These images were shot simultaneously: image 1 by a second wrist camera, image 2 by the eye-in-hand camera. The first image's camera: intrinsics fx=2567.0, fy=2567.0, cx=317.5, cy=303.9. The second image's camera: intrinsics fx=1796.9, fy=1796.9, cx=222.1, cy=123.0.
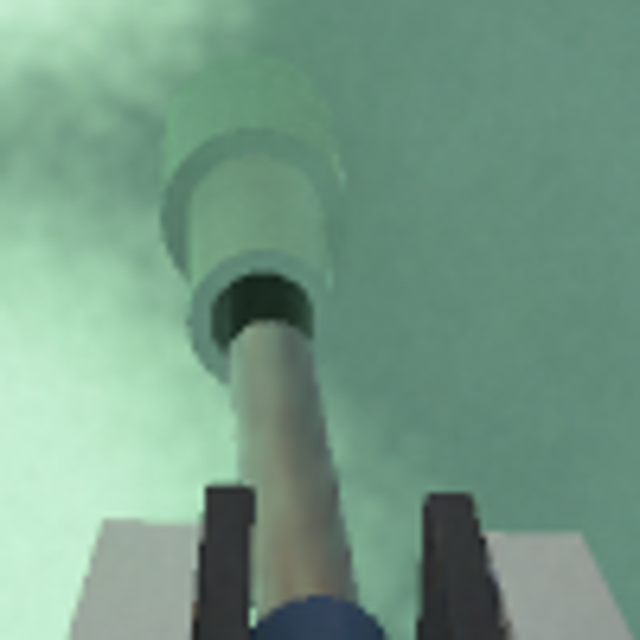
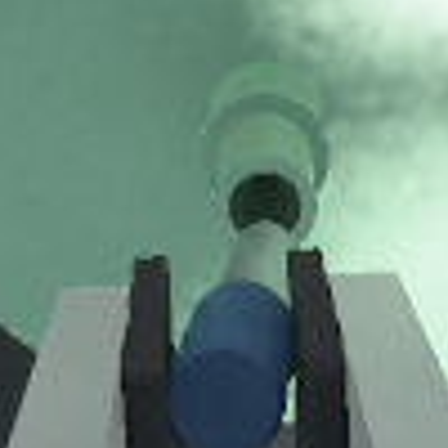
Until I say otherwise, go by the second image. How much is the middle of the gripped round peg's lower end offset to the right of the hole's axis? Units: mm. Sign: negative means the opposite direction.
0

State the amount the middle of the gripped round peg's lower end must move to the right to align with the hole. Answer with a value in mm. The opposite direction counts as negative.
0

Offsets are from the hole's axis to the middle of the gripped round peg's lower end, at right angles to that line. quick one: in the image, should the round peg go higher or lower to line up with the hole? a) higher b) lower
a

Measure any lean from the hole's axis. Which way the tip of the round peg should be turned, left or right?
It should be turned to the left.

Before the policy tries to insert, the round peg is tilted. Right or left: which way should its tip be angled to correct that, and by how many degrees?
Left, 2.6 degrees

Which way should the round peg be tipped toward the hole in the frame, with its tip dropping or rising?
rising
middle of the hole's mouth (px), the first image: (262, 321)
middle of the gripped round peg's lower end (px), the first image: (269, 361)
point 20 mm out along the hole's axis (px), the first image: (271, 432)
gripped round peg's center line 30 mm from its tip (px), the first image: (308, 610)
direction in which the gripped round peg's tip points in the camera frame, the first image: [-0.08, -0.39, 0.92]
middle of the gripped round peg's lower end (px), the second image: (264, 251)
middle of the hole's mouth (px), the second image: (265, 207)
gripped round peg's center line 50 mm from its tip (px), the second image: (228, 384)
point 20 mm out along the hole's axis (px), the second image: (265, 260)
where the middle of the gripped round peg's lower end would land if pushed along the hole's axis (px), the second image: (264, 221)
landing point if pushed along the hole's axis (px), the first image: (265, 302)

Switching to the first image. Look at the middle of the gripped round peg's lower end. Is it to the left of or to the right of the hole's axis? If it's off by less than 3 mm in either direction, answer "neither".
neither
